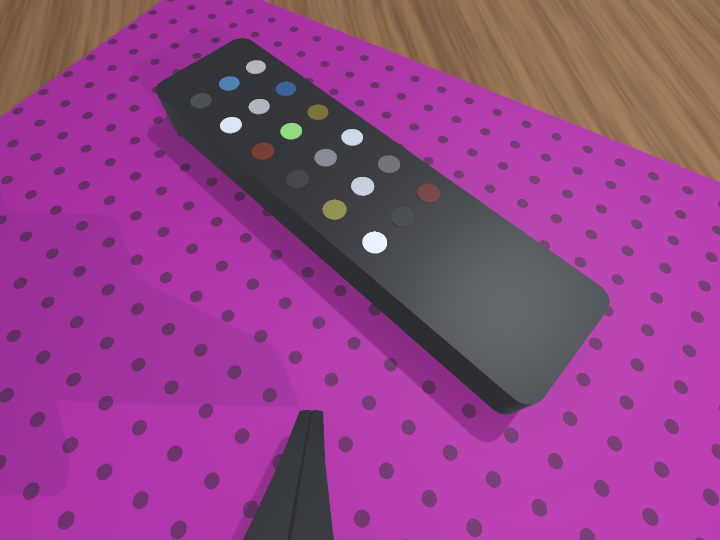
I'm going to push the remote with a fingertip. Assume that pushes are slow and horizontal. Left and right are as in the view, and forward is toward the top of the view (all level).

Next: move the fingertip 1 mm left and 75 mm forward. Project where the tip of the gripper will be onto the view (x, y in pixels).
(320, 178)

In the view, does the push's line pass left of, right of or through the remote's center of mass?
Left of it

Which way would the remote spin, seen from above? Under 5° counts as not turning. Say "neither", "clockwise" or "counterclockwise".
clockwise

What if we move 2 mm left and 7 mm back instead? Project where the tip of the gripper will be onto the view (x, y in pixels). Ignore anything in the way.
(301, 450)

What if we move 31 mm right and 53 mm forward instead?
(424, 237)

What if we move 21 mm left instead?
(226, 421)
